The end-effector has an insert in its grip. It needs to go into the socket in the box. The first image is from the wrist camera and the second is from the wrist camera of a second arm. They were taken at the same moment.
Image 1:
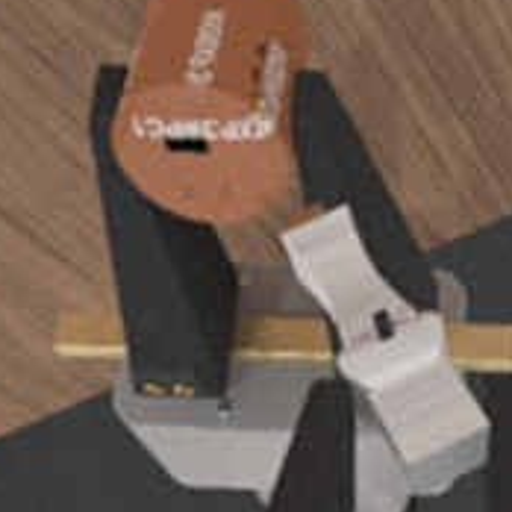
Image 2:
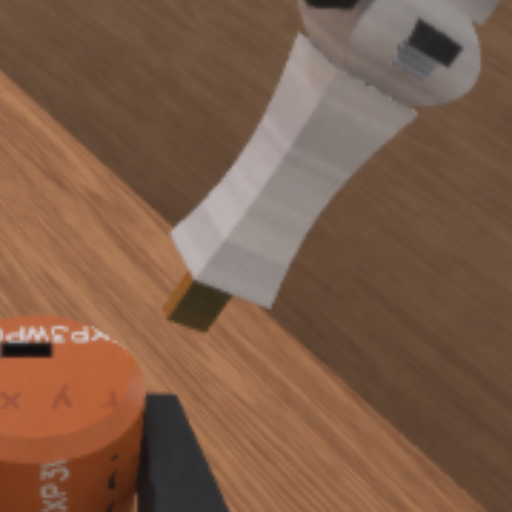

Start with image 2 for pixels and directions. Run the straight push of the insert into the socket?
Not yet. Swing the insert's rear end 27° to the left and 9° toward the viewer, pivoting on its leading end. Turn it 9° clockwise, as seen from its rear end. Shift the insert 22.0 mm to the left and 4.4 mm away from the viewer. Then guide it straight in.
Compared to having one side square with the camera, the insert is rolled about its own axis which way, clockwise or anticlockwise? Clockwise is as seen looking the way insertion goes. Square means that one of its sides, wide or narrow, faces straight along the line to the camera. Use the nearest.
Anticlockwise
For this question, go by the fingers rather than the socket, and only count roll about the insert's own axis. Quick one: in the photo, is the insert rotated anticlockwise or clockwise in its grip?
It's rotated anticlockwise in its grip.
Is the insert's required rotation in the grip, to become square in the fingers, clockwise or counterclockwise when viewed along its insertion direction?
Clockwise
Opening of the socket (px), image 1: (186, 145)
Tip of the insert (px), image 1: (305, 214)
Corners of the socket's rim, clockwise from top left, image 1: (163, 136), (205, 138), (209, 153), (168, 152)
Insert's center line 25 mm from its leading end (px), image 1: (359, 304)
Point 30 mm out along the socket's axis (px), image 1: (154, 273)
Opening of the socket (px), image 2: (26, 349)
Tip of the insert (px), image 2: (183, 321)
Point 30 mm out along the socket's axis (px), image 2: (21, 158)
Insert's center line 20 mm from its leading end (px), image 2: (272, 194)
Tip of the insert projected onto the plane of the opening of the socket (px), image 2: (176, 375)
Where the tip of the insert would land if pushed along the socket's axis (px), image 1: (311, 176)
